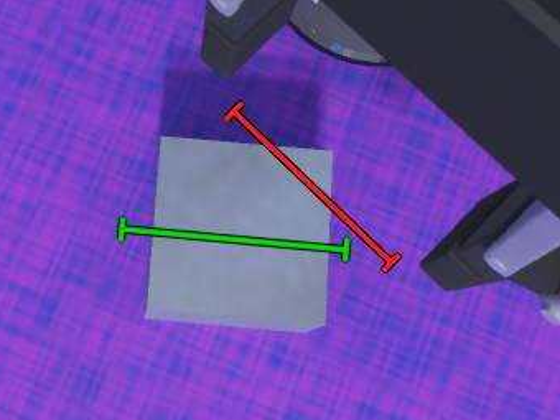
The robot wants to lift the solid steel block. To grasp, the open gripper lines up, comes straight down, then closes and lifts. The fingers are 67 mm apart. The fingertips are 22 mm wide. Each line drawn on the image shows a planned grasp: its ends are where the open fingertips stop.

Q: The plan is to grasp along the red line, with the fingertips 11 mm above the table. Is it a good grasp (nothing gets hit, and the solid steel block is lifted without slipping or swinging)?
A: No
